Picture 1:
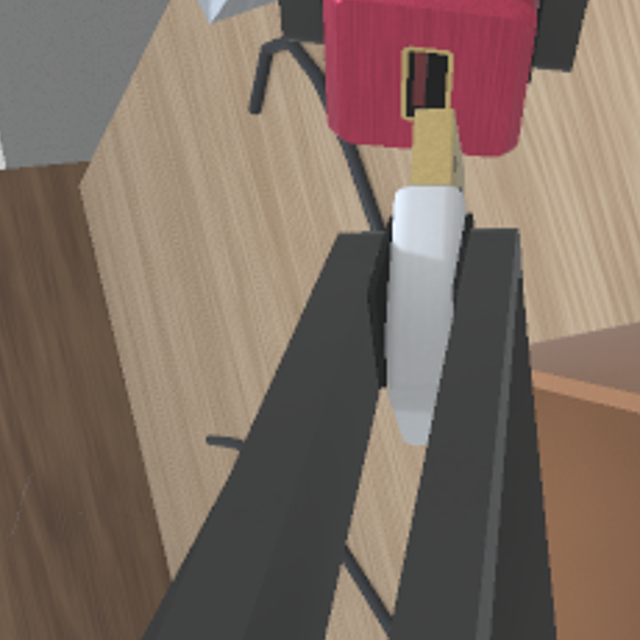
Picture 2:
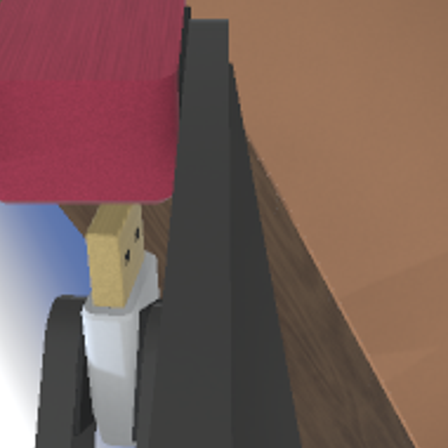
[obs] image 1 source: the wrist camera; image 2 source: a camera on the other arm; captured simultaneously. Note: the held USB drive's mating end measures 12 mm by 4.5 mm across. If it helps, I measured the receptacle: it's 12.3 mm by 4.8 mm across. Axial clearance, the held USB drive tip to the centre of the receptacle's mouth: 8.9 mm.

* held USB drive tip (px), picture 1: [440, 140]
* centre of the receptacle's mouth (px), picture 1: [426, 86]
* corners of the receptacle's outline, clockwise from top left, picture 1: [408, 49], [448, 54], [443, 120], [405, 116]
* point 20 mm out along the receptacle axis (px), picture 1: [413, 221]
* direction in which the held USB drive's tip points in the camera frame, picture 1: [-0.04, -0.86, 0.50]
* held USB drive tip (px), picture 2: [113, 210]
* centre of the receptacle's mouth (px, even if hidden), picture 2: [94, 149]
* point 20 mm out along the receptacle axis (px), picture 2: [101, 271]
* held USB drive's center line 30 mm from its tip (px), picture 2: [129, 379]
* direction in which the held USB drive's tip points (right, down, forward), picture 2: [-0.03, -0.89, -0.45]
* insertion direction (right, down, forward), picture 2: [0.00, -0.89, -0.45]
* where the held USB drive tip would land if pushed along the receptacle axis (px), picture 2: [110, 153]
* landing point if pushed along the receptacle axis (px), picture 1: [445, 82]
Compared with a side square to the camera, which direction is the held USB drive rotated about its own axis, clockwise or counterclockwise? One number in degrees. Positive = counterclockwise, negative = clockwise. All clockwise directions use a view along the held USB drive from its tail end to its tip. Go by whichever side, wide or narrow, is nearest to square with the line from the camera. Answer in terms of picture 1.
+8.7
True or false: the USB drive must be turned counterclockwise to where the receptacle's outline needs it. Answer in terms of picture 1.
False
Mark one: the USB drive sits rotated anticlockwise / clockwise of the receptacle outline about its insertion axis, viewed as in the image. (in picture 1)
anticlockwise
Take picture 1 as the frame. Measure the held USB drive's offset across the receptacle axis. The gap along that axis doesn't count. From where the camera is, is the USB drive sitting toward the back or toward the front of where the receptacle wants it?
front
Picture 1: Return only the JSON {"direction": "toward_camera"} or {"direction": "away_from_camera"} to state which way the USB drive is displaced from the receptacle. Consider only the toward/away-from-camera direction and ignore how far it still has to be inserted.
{"direction": "toward_camera"}
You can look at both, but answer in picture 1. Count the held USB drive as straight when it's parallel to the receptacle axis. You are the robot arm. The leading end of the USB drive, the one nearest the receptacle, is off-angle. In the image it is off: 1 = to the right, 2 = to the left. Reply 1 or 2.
2
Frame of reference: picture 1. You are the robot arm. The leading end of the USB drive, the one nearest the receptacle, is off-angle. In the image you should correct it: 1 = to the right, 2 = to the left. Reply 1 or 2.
1
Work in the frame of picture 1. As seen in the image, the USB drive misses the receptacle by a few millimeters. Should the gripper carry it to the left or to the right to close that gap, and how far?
To the left, 2.2 mm
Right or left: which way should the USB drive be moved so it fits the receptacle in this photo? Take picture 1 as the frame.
left
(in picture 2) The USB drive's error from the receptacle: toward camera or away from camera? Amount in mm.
Toward camera, 1.4 mm.
